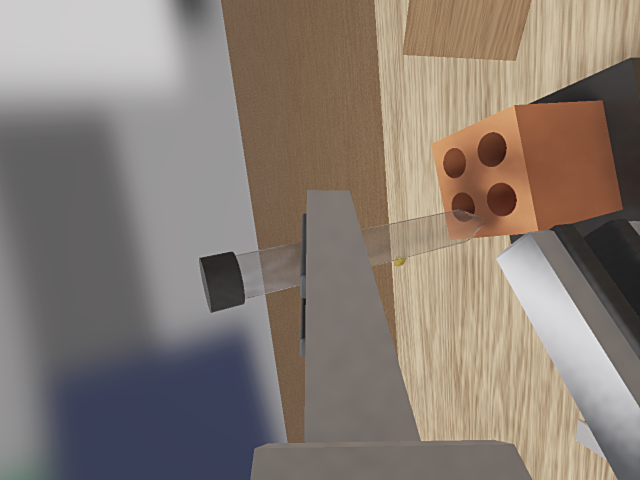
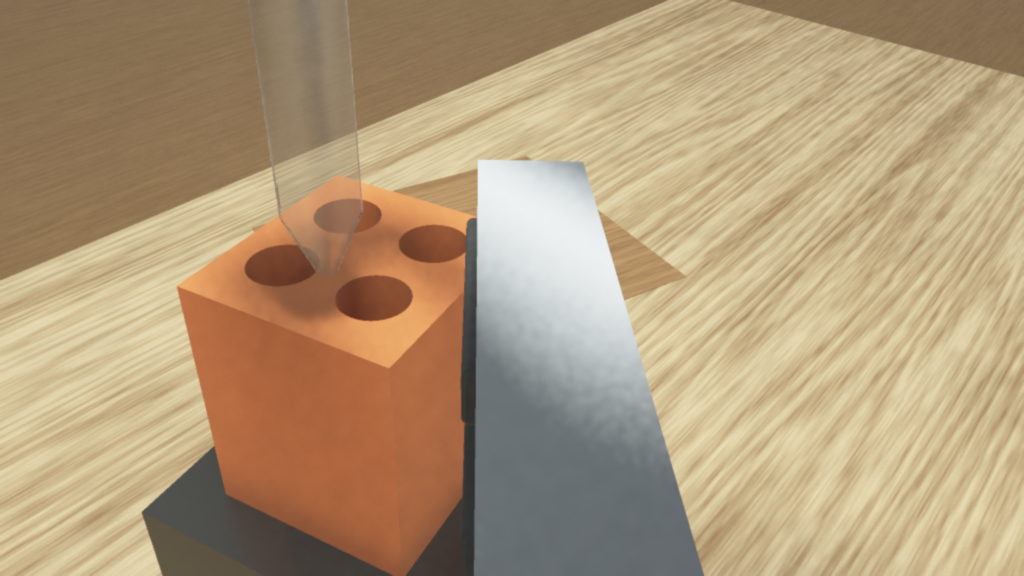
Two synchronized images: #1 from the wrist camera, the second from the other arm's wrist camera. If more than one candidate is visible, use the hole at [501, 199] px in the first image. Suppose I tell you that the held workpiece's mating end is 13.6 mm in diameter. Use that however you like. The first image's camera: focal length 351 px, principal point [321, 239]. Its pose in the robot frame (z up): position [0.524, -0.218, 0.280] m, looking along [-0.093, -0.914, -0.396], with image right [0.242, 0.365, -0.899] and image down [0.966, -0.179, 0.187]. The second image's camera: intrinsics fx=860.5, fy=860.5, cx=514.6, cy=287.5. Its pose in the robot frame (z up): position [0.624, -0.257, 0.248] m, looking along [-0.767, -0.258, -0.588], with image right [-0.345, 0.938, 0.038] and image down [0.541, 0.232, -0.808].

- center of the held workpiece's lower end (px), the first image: [481, 221]
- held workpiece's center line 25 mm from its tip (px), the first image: [435, 232]
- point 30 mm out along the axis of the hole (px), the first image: [446, 210]
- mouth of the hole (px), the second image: [374, 297]
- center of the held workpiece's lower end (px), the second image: [327, 271]
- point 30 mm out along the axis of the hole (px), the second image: [363, 150]
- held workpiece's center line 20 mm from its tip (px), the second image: [316, 169]
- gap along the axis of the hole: 8.7 mm
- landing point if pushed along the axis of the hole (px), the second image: [332, 311]
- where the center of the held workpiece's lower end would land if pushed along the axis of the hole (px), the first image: [496, 217]
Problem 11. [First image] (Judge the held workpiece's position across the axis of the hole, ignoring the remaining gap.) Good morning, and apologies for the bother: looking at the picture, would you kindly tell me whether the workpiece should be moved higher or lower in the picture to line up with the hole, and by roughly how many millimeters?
Higher, by 7.1 mm
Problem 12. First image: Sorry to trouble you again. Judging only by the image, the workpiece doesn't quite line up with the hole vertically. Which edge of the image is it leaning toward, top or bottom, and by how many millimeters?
Bottom, 7.1 mm
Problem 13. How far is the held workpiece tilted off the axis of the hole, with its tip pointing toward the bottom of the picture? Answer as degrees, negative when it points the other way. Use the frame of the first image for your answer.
0
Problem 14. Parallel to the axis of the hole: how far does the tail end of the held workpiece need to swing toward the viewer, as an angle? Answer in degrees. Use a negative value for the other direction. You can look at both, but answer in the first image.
0
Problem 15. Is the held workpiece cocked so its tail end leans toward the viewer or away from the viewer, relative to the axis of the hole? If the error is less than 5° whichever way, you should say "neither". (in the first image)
neither
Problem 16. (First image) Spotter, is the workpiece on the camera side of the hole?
No
